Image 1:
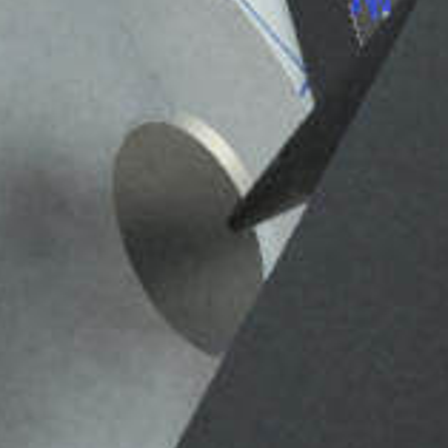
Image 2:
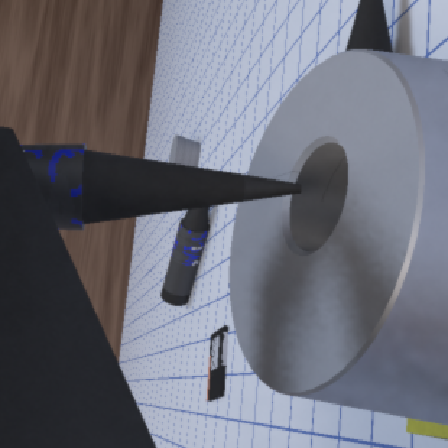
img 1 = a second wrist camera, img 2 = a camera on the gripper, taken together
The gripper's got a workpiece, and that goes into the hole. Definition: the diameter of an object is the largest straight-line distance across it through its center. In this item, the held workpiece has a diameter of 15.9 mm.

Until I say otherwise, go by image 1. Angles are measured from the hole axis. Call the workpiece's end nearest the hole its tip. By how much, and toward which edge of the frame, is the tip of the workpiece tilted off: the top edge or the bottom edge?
12° toward the bottom edge

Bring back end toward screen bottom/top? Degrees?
Toward screen bottom, 12°

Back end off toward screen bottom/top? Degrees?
Toward screen top, 12°

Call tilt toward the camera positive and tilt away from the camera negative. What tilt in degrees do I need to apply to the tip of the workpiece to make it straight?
+11°

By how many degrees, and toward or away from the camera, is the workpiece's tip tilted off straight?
11 degrees, away from the camera.

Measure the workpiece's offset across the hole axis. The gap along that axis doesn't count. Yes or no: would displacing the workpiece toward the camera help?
Yes
